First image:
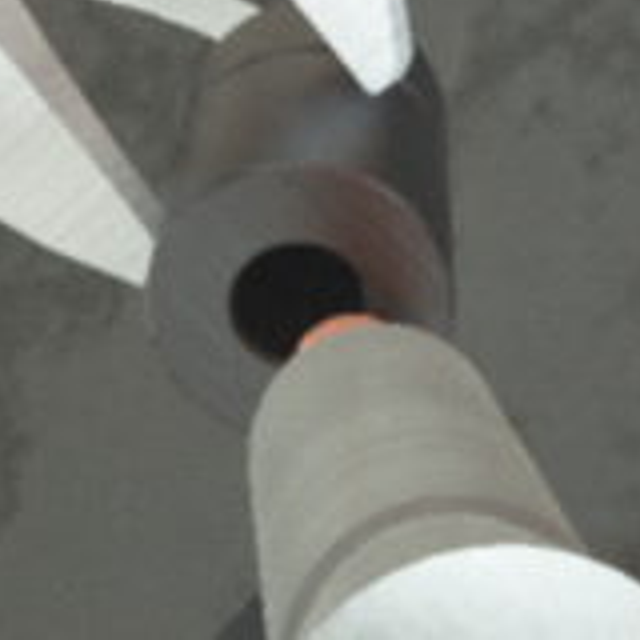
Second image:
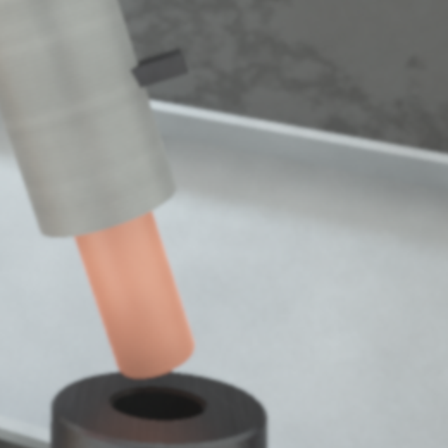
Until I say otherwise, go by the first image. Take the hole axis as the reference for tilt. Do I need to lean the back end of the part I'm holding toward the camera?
No.
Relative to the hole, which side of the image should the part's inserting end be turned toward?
Right
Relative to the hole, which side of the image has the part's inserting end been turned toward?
Left
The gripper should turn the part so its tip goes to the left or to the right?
So the tip goes to the right.
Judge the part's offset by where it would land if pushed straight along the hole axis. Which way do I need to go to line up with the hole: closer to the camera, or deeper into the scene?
Closer to the camera.
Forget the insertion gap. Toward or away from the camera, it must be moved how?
Toward the camera
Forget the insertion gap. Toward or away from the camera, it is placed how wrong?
Too far away from the camera
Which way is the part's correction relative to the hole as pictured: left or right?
Left
